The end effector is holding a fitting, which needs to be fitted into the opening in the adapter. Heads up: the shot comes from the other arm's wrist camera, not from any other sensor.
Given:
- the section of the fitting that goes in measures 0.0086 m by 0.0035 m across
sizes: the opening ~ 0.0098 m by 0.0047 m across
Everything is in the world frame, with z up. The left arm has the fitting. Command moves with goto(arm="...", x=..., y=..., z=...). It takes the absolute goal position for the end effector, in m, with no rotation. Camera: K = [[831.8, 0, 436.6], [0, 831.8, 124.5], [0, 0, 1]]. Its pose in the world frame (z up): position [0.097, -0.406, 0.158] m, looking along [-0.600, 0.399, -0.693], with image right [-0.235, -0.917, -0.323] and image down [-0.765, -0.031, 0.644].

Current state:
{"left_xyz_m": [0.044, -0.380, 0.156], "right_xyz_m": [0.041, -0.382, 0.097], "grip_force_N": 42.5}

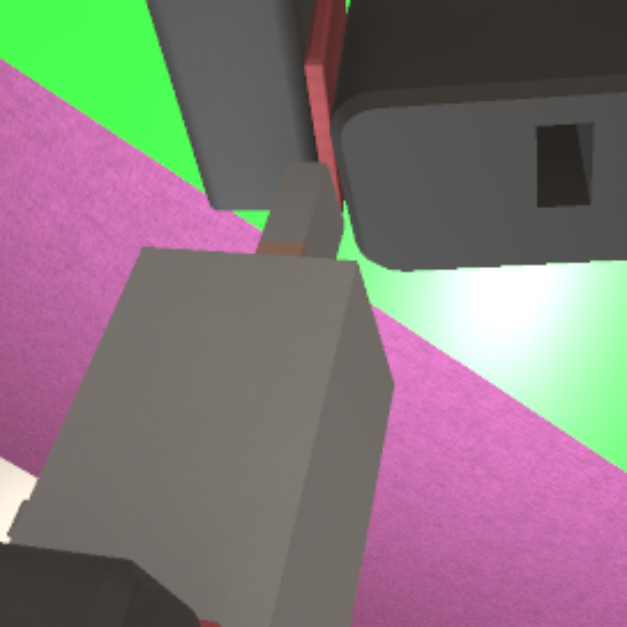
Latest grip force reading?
42.5 N

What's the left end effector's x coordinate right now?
0.044

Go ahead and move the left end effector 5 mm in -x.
goto(arm="left", x=0.039, y=-0.380, z=0.156)
